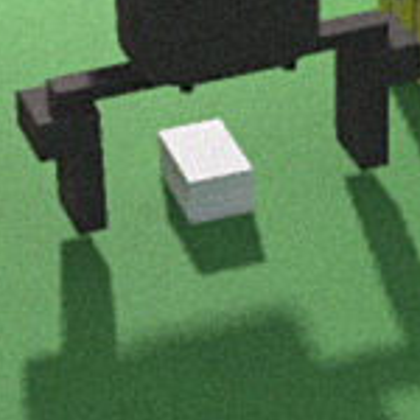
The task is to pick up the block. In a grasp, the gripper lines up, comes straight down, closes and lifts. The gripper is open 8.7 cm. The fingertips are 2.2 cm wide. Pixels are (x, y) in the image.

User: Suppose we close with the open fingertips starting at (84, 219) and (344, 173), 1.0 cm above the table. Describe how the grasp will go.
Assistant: It's held firmly, and lifts cleanly.
